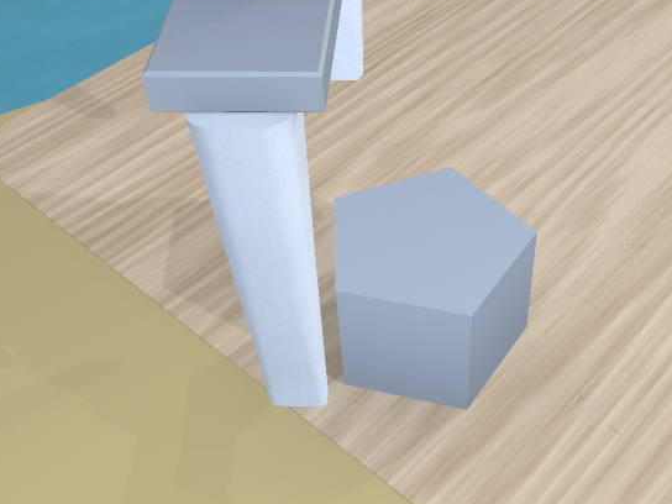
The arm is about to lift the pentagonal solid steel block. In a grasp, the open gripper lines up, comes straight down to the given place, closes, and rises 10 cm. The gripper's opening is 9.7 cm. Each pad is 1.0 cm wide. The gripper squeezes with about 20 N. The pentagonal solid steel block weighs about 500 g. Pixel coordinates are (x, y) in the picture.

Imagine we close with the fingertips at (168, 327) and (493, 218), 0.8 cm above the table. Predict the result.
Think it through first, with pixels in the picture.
Way in: clear.
The fingers overlap it by 2.8 cm from their tips.
They only catch its edge, so the first finger pushes it aside.
Answer: A finger catches its edge, and pushes it aside.
